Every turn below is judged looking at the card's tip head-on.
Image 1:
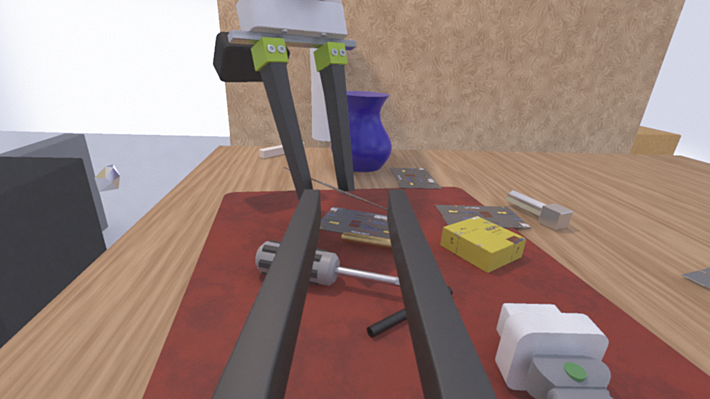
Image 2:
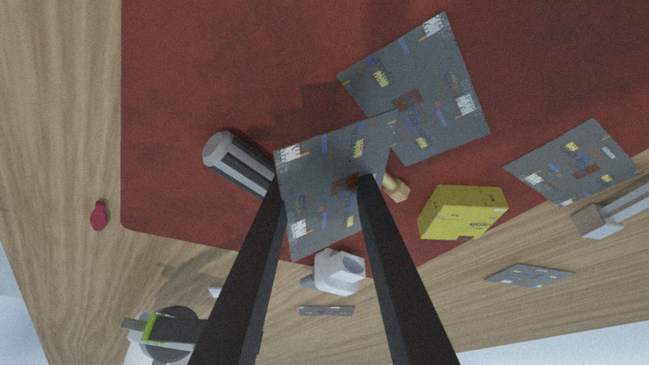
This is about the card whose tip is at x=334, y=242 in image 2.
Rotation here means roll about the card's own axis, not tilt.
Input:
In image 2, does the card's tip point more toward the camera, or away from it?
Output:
away
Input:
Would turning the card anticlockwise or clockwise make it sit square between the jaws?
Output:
anticlockwise
